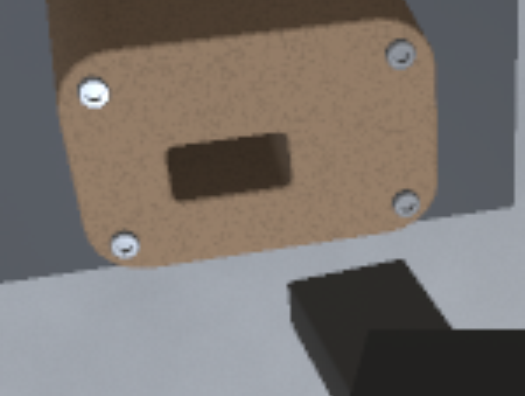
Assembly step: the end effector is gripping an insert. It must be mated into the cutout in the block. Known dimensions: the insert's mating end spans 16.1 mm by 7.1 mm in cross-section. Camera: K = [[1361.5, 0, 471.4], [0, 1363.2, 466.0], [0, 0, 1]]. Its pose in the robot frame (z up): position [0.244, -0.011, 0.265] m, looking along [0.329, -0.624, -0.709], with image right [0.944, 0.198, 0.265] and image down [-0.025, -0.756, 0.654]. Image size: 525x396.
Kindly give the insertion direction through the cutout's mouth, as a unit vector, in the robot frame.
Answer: [0.00, 0.00, -1.00]
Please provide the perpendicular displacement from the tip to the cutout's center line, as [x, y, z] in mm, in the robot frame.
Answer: [-10.3, -2.3, 0.0]
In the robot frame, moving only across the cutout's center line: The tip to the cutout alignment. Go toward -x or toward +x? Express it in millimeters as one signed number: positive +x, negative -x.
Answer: -10.3
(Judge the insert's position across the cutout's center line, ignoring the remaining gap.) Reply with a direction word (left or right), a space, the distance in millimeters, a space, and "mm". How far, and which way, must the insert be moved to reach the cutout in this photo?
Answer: left 10.4 mm
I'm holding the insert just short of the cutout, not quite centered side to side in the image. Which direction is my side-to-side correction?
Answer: Leftward.
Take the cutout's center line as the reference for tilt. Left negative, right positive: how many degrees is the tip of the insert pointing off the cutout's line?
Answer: -7°
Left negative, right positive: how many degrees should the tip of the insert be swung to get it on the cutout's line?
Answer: 7°
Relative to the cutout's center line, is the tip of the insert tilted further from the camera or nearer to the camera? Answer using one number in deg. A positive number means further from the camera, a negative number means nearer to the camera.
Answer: 3
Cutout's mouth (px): (230, 168)
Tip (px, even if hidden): (346, 290)
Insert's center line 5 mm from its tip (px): (358, 309)
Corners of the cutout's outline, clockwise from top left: (164, 148), (287, 132), (293, 186), (173, 203)
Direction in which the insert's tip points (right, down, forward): [-0.37, -0.58, 0.72]
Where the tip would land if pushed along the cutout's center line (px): (299, 157)
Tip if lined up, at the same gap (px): (268, 303)
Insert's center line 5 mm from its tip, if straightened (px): (353, 311)
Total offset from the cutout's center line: 10.5 mm
